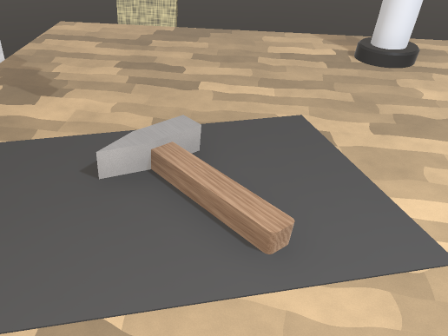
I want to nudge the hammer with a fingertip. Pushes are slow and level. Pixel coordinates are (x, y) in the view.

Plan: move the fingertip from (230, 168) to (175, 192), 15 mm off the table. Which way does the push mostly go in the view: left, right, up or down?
left

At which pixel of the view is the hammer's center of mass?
(160, 148)

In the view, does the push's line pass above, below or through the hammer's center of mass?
Below it

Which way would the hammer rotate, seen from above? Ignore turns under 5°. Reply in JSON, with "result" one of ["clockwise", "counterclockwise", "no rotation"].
{"result": "clockwise"}
